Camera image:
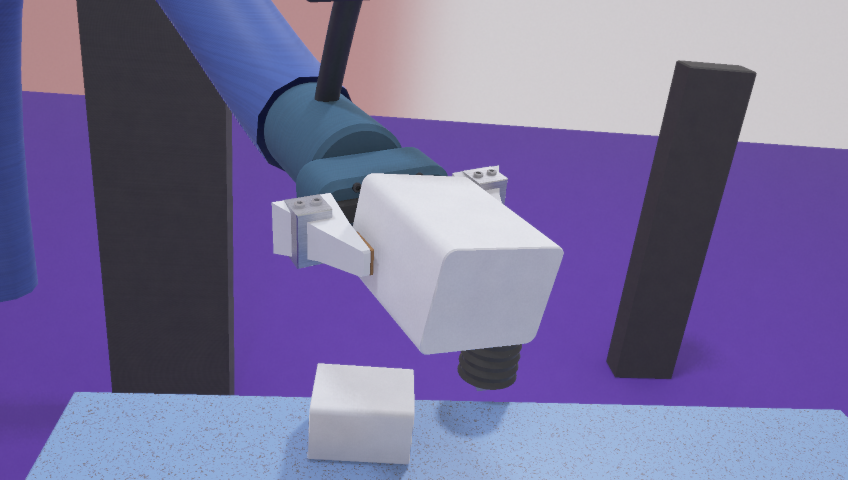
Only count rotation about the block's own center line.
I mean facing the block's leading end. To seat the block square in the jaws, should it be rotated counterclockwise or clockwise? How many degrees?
11° counterclockwise

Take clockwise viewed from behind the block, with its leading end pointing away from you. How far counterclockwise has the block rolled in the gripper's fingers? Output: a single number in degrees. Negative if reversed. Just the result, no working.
11
